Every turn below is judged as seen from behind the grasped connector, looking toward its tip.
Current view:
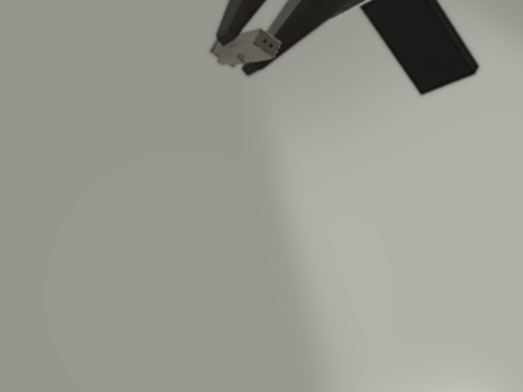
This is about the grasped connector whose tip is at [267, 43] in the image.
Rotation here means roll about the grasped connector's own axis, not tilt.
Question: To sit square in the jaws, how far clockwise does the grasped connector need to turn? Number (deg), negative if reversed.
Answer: -16
